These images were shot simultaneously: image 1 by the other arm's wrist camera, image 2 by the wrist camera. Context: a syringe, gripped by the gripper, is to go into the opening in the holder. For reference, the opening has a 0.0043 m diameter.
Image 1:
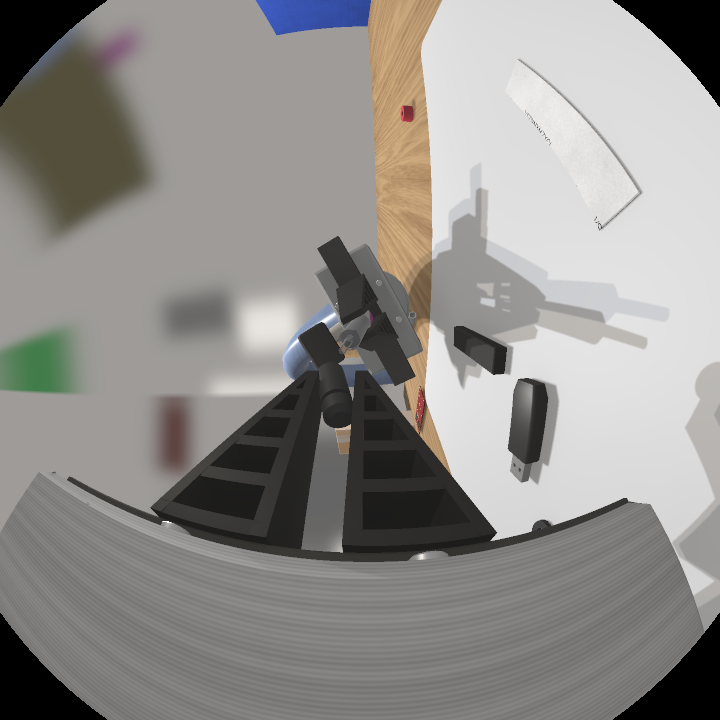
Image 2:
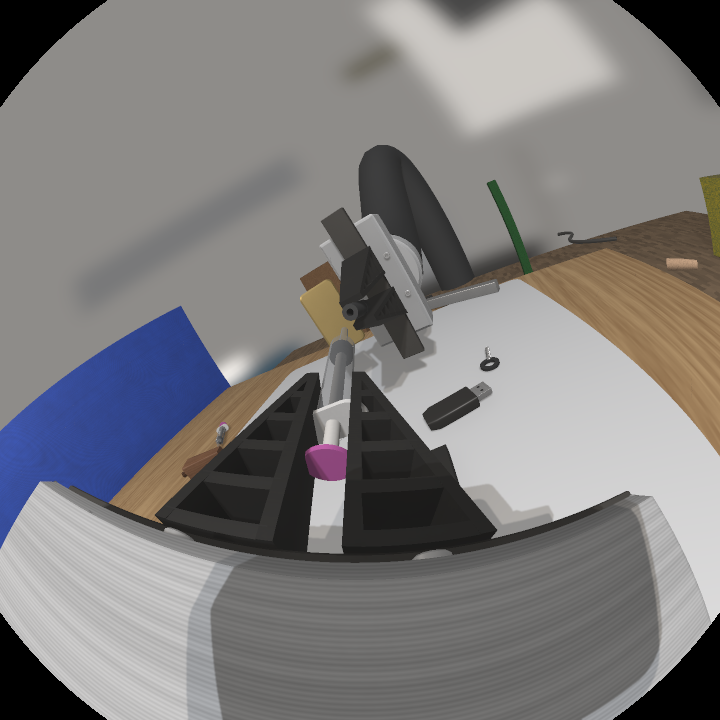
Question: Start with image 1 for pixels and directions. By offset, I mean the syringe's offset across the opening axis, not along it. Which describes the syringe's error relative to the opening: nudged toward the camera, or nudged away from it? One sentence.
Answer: It's nudged away from the camera.

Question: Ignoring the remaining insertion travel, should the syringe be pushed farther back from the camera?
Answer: No.

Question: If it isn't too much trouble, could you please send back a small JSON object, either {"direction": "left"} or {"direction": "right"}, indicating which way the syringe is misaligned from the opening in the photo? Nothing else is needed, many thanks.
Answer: {"direction": "right"}

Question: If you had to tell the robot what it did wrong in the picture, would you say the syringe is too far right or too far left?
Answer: I'd say it's too far right.

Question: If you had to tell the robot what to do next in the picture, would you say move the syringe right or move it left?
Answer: I'd say move it left.

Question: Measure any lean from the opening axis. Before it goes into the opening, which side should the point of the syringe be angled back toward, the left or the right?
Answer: It should be angled back toward the right.

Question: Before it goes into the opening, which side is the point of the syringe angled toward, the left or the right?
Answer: It's angled toward the left.

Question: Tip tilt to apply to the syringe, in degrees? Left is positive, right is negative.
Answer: -16°

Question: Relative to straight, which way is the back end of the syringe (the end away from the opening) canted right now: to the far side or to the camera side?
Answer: Far side

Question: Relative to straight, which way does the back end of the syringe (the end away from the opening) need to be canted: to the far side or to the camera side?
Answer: Camera side
